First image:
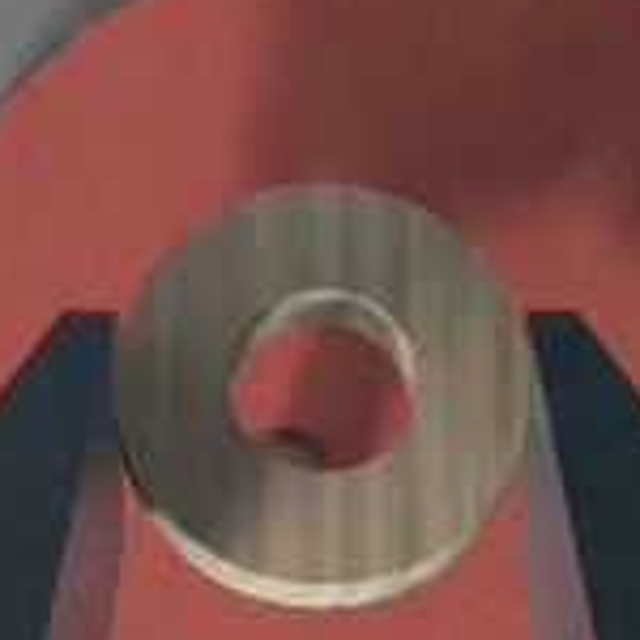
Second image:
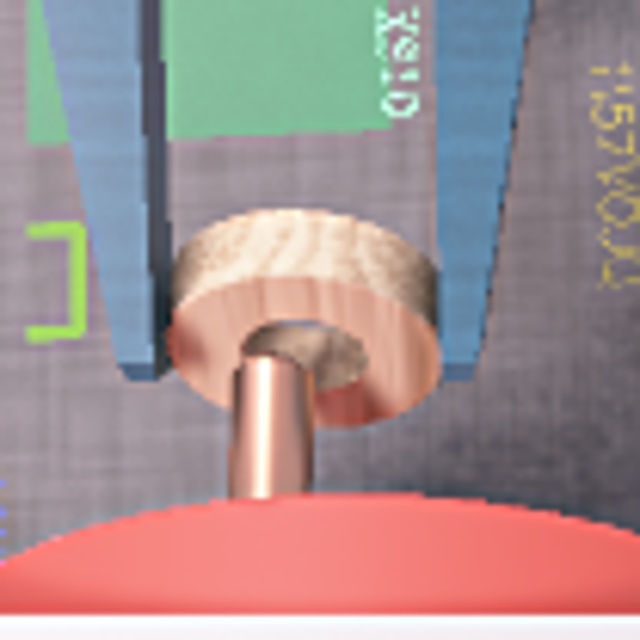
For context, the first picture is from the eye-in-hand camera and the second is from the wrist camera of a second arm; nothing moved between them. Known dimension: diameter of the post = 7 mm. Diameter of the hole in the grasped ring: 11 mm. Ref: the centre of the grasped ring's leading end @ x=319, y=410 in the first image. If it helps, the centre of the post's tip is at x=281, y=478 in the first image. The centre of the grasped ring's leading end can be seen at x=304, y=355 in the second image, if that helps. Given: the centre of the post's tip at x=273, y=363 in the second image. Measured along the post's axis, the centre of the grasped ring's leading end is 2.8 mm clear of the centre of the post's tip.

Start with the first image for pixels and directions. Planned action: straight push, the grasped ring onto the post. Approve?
Not yet. Tilt the grasped ring's back end 4° down in the image, pivoting on its leading end. Move the grasped ring 2.2 mm left and 3.6 mm down in the image. Then guide it straight on.
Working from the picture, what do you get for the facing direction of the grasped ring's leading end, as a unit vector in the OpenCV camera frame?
[-0.08, 0.27, 0.96]
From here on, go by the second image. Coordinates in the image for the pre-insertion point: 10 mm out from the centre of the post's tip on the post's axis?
x=276, y=259
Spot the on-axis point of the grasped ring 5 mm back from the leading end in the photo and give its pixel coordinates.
x=308, y=306
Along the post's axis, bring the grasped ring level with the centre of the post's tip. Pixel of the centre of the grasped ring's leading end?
x=304, y=384
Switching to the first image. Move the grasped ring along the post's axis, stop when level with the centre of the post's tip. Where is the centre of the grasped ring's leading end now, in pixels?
x=319, y=420
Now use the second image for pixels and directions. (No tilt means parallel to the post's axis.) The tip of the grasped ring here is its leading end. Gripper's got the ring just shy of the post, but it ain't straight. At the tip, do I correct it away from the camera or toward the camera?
Away
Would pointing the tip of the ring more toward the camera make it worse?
Yes
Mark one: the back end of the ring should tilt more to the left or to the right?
left
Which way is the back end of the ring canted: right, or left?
It's canted right.
